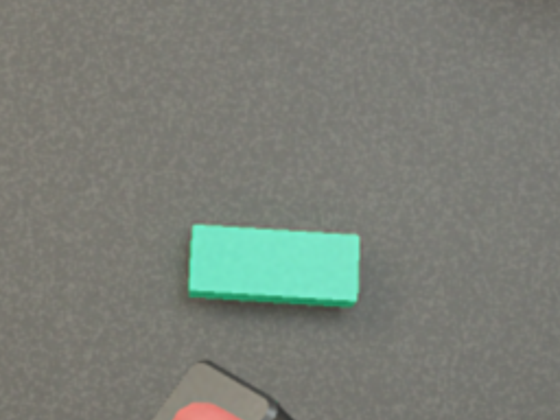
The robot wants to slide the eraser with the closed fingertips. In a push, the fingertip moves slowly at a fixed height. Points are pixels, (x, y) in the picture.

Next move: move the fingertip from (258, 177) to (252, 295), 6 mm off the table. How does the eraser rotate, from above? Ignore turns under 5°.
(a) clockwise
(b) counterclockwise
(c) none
b
